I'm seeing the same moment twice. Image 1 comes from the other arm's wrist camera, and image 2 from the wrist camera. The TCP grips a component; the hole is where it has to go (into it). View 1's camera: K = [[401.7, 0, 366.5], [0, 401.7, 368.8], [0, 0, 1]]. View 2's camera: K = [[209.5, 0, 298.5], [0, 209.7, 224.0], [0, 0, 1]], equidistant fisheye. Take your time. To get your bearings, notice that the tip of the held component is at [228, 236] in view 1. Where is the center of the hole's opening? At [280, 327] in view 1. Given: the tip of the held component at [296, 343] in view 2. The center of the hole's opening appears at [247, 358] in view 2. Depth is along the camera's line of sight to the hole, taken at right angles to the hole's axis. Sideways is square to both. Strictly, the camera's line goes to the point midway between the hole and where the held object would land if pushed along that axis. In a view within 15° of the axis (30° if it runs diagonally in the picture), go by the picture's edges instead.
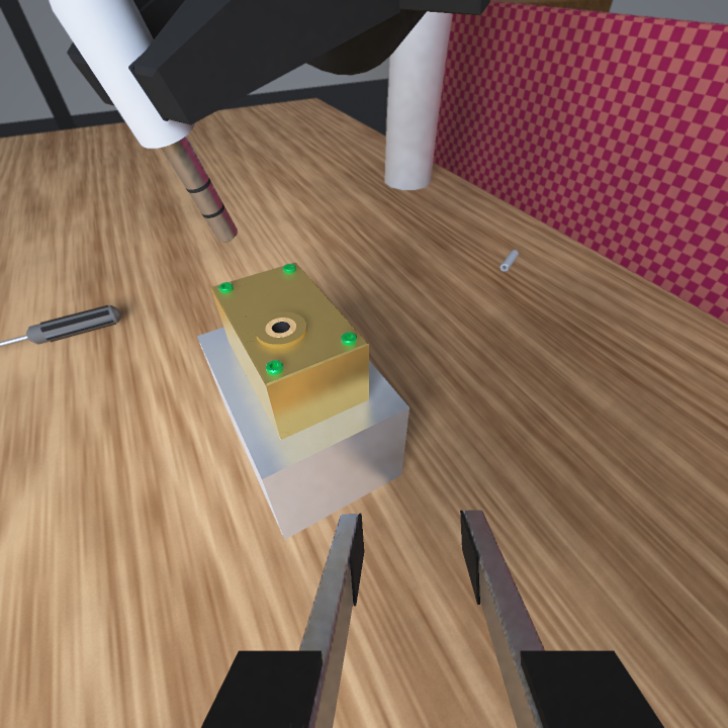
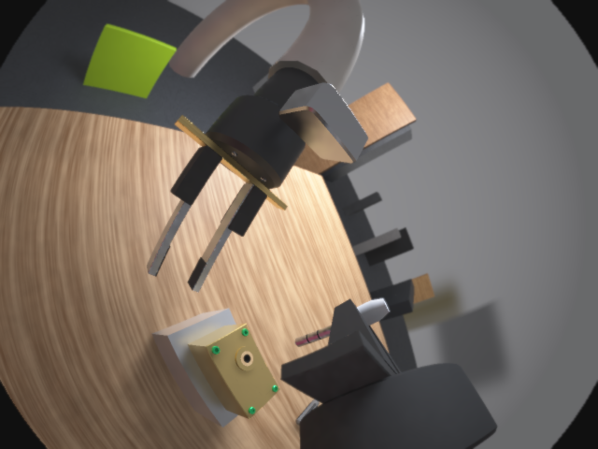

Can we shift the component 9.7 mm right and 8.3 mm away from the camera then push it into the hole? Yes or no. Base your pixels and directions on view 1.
No. Tilt the component's back end 13° right and 10° away from the camera, pivoting on its tip. Then make that move, and push it straight in.
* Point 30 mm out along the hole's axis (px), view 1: [266, 256]
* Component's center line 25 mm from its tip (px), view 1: [179, 152]
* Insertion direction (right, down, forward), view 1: [0.00, 0.70, 0.72]
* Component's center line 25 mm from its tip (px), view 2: [331, 330]
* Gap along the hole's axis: 42.7 mm
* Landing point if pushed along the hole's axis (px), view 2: [253, 344]
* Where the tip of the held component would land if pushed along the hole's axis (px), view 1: [258, 346]
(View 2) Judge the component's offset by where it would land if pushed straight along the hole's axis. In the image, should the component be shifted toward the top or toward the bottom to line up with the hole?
Toward the bottom
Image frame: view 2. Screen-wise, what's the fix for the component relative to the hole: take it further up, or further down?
Take it further down on the screen.
